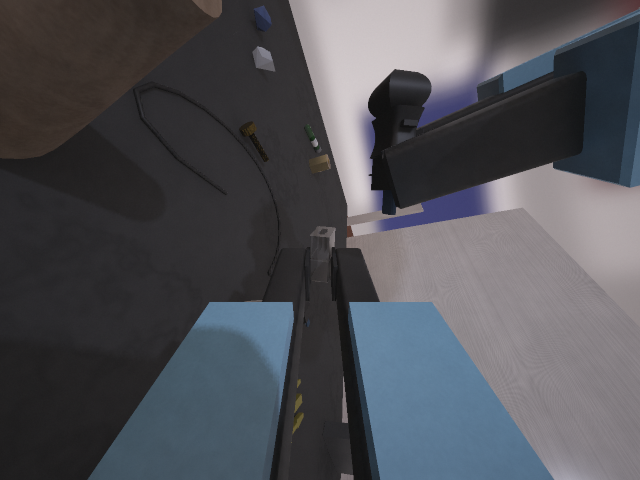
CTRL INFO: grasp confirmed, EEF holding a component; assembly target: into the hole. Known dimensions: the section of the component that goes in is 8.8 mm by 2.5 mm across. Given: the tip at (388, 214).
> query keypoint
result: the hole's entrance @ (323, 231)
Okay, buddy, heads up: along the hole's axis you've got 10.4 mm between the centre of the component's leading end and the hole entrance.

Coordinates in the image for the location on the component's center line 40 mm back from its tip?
(396, 107)
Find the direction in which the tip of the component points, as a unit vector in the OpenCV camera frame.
[0.00, 0.97, 0.25]
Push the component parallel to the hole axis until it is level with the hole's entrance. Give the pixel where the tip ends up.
(385, 237)
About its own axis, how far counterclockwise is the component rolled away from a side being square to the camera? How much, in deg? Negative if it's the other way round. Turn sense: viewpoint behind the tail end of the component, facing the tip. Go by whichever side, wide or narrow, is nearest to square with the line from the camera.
30
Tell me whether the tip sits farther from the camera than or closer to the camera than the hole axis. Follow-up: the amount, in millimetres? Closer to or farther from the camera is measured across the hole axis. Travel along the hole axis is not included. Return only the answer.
Closer, 2 mm
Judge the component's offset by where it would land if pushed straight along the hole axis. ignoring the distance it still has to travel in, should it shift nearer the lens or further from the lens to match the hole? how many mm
further from the lens, 2 mm
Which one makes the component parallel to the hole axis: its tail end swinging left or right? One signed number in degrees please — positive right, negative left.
3
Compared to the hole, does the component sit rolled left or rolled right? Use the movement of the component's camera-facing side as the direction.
Right
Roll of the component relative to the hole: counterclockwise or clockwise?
Counterclockwise
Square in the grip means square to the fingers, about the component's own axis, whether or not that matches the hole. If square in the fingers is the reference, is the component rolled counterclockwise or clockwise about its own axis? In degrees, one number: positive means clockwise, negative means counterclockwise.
-27
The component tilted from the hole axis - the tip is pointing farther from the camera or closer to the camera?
Closer
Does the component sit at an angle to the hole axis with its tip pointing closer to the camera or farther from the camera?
Closer
